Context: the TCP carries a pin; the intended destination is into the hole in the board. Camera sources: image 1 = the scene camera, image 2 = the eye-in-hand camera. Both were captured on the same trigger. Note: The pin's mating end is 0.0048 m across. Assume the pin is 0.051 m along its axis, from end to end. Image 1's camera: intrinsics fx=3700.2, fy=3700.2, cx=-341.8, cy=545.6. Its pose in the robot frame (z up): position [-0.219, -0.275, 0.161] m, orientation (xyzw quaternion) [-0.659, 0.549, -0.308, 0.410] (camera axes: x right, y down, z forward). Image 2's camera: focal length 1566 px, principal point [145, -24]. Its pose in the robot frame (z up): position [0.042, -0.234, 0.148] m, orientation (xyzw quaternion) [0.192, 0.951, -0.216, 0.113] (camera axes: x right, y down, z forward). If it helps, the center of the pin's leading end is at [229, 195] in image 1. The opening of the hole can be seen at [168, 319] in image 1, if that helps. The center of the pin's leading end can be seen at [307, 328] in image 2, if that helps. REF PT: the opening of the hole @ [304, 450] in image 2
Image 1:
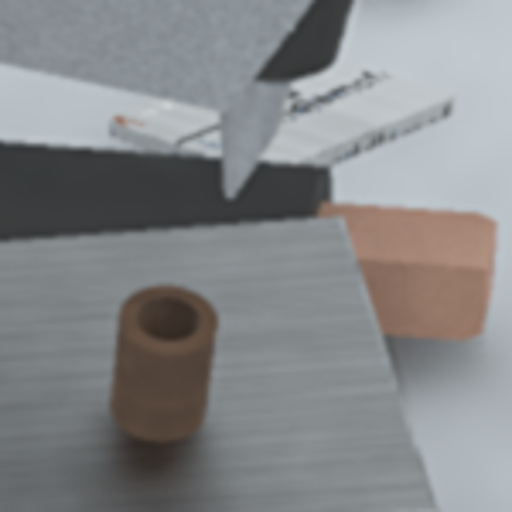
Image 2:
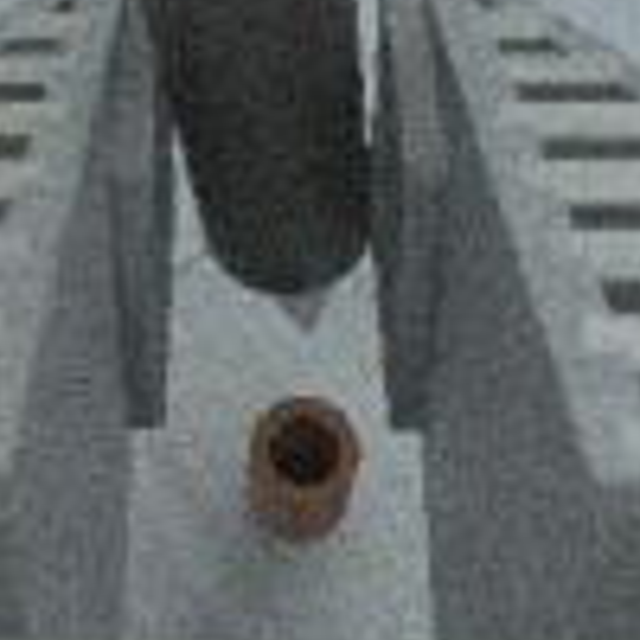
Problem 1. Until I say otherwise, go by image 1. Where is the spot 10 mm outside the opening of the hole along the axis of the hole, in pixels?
[179, 229]

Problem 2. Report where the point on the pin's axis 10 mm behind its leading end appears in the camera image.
[257, 93]

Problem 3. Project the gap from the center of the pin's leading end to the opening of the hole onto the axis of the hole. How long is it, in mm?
15.0 mm

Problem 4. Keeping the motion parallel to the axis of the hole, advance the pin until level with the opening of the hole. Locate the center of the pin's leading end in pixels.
[211, 331]

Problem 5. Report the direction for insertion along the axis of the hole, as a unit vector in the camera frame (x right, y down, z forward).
[0.01, 0.68, 0.73]

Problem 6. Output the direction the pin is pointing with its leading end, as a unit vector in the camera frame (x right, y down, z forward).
[-0.12, 0.73, 0.68]

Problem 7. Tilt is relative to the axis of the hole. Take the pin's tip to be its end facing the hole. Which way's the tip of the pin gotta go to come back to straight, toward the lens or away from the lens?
Away

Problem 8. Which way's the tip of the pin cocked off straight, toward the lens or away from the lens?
Toward

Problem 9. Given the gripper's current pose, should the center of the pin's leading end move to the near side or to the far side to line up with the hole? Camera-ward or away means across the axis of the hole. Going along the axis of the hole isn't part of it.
far side

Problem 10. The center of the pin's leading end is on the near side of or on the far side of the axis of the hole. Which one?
near side

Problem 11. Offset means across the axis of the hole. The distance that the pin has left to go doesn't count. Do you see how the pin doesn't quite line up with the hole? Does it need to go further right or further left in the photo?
It needs to go further left.

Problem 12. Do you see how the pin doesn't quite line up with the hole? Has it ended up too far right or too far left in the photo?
It's ended up too far right.

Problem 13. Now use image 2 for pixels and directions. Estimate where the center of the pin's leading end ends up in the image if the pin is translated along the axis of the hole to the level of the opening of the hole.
[297, 401]

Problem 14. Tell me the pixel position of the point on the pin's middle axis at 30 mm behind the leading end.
[263, 78]

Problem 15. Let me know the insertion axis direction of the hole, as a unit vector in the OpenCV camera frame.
[0.03, 0.55, 0.83]
